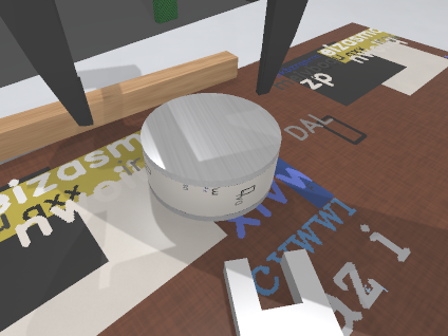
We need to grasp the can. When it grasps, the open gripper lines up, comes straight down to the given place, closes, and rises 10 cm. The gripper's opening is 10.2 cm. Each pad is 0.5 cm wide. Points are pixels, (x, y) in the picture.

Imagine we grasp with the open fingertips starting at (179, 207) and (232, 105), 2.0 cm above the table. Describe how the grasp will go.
It's held firmly, and lifts cleanly.
